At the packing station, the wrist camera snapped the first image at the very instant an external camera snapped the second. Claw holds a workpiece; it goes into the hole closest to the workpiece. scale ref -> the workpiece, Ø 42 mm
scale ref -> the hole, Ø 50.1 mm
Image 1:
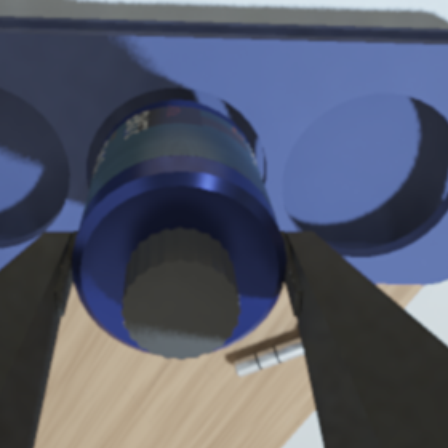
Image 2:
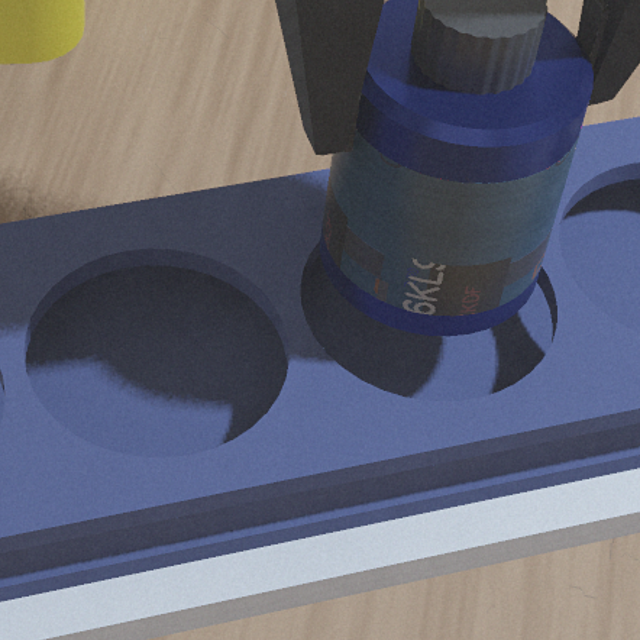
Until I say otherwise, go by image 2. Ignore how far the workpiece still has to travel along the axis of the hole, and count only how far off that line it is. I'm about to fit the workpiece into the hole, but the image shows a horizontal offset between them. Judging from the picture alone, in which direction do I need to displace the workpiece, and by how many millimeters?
Right, 2 mm.
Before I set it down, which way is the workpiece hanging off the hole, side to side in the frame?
Left
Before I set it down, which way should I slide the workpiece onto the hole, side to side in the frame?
Right
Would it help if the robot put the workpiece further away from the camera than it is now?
No
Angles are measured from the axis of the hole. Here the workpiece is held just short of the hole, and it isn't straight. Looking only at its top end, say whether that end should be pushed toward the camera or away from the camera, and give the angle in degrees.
Toward the camera, 2°
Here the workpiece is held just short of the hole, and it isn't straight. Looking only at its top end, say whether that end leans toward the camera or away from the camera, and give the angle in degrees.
Away from the camera, 2°
